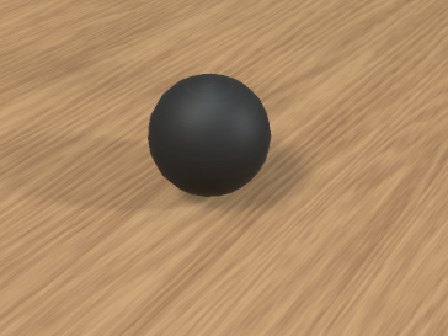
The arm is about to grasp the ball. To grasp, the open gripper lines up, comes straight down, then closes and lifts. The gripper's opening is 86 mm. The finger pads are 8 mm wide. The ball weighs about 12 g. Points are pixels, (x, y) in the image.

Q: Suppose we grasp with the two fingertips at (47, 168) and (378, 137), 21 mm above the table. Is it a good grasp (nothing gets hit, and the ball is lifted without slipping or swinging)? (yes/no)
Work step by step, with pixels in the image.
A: Way in: clear.
The fingers overlap it by 9 mm from their tips.
They meet a corner or a slope.
That's too steep for friction to hold.
Answer: no
